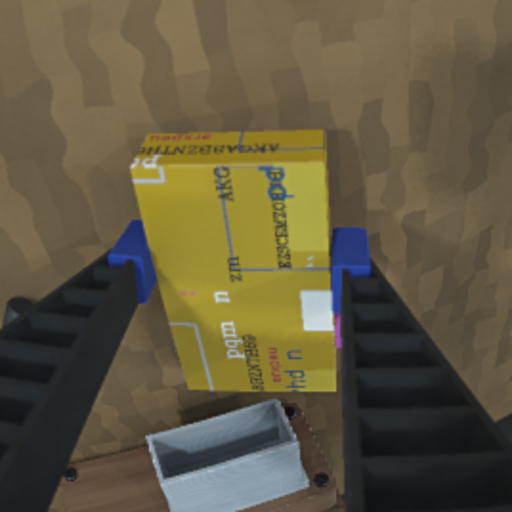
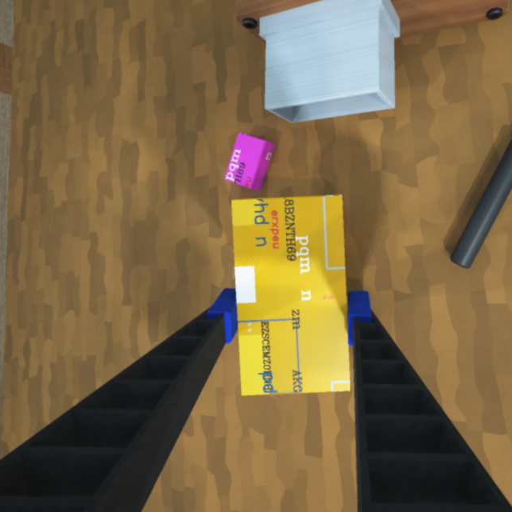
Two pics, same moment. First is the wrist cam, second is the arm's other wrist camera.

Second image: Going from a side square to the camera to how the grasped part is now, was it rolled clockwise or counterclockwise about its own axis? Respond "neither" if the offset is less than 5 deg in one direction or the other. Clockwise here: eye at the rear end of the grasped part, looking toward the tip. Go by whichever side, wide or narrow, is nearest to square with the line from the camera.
Counterclockwise
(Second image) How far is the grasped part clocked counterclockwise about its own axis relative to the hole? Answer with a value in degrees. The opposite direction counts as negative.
-24
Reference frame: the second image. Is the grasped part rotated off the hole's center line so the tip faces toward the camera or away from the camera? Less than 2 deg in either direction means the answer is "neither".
Toward
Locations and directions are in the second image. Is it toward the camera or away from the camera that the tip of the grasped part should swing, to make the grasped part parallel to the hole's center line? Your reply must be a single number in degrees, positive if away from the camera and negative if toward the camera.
7
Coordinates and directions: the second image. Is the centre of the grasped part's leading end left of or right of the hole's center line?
Left
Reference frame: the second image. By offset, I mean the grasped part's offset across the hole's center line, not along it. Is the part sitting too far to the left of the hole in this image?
Yes
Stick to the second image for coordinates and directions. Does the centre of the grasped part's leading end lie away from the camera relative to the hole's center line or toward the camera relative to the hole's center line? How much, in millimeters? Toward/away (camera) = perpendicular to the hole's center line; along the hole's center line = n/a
Away, 8.5 mm
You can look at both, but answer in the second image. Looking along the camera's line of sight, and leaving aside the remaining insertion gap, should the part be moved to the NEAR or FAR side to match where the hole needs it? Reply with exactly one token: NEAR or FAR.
NEAR
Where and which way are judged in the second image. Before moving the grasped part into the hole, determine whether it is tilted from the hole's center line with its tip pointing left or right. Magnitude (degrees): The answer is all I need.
Left, 3 deg
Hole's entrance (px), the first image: [220, 440]
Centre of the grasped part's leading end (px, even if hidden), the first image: [263, 373]
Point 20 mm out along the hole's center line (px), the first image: [213, 414]
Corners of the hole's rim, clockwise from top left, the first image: [151, 438], [274, 401], [292, 440], [163, 479]
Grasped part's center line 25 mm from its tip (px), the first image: [254, 318]
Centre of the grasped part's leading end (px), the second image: [289, 196]
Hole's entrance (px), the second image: [329, 108]
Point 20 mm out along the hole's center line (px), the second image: [329, 155]
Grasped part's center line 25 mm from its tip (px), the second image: [292, 254]
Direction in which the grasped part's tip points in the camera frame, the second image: [-0.04, -1.00, -0.04]
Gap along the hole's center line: 36.6 mm
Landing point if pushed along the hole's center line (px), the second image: [290, 114]
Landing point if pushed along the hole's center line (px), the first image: [271, 426]
